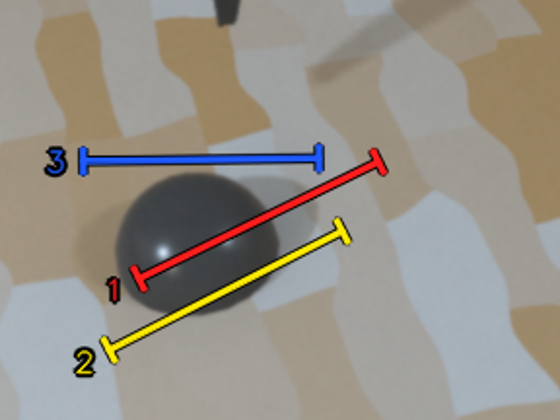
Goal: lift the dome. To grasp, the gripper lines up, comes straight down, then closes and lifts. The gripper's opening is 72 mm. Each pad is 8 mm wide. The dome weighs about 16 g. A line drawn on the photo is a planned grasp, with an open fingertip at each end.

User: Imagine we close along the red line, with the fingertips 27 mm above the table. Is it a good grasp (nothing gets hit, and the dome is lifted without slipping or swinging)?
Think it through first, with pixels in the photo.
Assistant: Open fingertips: (138, 278) and (378, 161)
Way in: clear.
Between the pads: nothing. They close 13 mm short of it.
Answer: No
